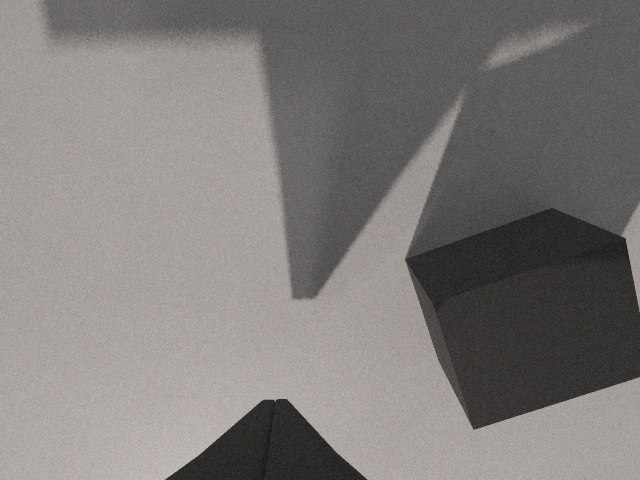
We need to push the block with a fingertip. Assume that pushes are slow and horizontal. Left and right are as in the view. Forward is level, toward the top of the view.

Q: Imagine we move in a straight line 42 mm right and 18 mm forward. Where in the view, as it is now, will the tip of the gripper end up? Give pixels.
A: [455, 340]

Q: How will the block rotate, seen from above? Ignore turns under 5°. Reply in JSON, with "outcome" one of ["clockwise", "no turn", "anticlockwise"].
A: {"outcome": "no turn"}
